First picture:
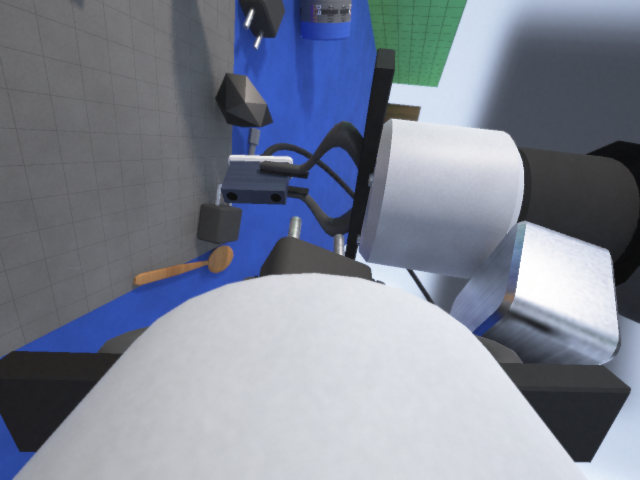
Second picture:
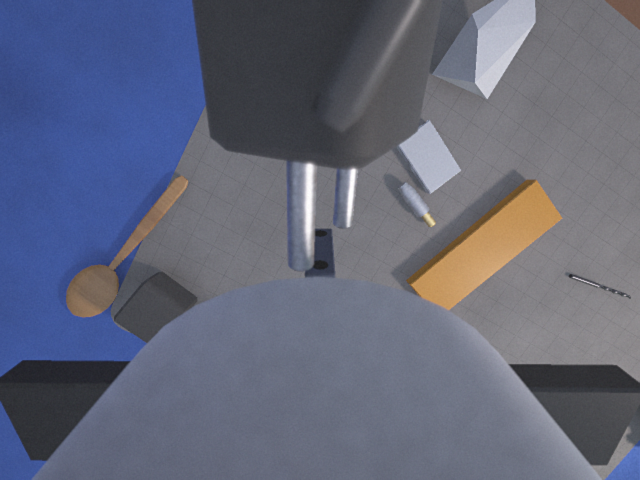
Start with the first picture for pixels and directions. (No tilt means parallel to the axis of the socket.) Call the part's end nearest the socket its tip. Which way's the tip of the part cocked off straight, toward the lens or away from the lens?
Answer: Away
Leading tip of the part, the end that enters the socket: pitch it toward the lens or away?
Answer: Toward the lens
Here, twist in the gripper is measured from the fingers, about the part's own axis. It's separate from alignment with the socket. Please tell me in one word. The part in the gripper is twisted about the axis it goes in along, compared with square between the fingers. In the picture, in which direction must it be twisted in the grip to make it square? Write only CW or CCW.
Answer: CCW
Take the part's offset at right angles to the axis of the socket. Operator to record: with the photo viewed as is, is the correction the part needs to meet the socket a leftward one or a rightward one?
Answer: Leftward
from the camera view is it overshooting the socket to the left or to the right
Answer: to the right
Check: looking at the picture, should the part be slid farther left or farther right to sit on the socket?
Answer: Farther left
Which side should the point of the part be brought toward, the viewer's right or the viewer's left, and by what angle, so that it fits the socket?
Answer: The viewer's left, 2°
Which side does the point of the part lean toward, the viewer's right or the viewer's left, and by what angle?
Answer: The viewer's right, 2°
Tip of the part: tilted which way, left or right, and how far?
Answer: 2° to the right
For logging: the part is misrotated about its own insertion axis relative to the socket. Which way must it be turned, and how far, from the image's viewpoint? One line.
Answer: counterclockwise 26 degrees
